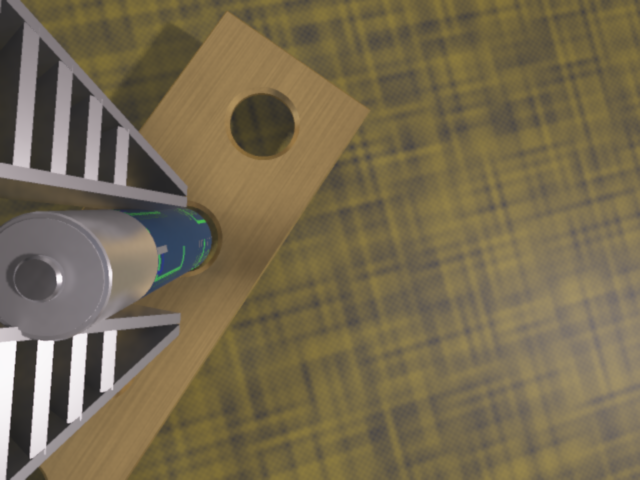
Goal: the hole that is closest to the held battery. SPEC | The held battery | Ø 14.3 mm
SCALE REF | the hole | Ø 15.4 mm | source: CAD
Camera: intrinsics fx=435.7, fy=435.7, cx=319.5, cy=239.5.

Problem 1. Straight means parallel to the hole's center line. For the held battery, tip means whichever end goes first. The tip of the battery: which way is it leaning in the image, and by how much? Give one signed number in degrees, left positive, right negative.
-5°

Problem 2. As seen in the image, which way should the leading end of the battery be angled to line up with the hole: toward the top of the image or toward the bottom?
bottom

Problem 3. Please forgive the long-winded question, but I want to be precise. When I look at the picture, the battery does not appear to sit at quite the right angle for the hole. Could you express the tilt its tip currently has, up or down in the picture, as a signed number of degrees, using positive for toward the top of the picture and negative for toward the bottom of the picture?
+8°
